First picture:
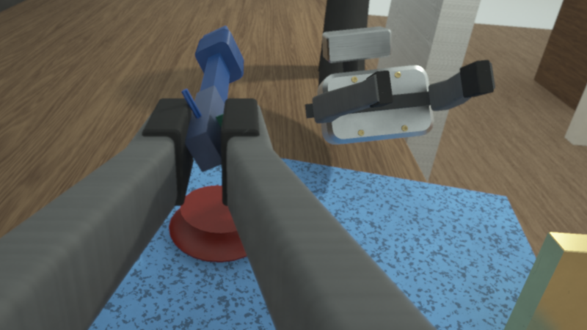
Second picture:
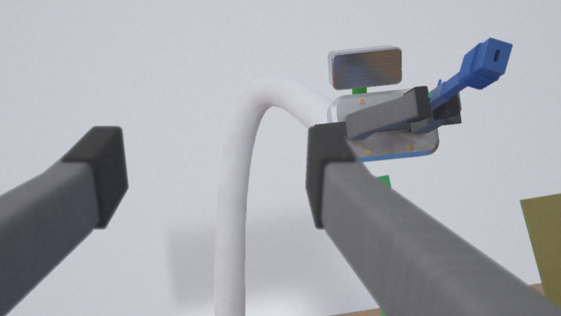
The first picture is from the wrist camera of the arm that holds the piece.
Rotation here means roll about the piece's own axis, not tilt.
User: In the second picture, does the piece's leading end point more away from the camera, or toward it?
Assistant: Toward
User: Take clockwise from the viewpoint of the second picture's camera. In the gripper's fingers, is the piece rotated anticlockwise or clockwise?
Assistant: Clockwise
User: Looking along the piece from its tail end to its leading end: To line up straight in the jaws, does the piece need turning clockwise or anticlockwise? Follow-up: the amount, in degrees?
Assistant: 25 degrees clockwise
